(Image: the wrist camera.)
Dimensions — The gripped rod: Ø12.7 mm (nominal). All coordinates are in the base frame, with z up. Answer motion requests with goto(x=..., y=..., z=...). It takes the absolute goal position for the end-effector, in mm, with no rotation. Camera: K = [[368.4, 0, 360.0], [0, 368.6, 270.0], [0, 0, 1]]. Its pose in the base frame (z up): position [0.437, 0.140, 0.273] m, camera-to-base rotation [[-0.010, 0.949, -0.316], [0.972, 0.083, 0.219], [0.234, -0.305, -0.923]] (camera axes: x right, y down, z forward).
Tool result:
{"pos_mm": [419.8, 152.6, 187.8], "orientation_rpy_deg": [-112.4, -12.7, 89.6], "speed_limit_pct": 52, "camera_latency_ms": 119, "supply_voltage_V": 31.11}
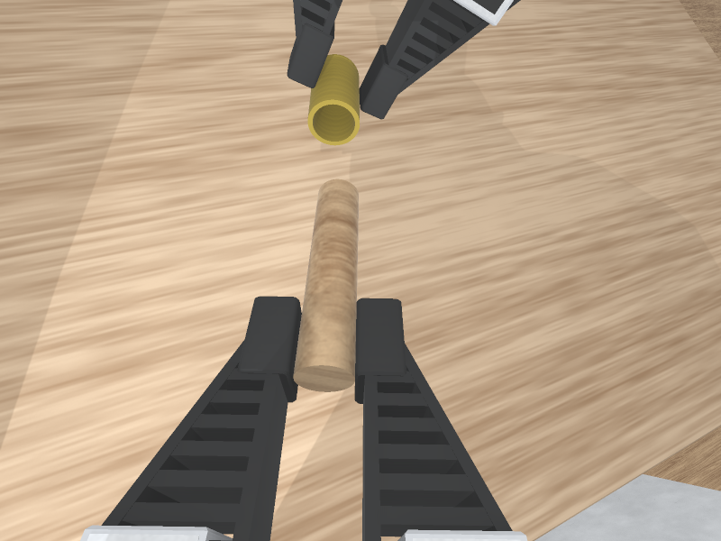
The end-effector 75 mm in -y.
goto(x=419.8, y=77.6, z=187.8)
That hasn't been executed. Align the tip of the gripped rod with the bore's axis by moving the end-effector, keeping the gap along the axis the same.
goto(x=418.5, y=149.4, z=192.4)
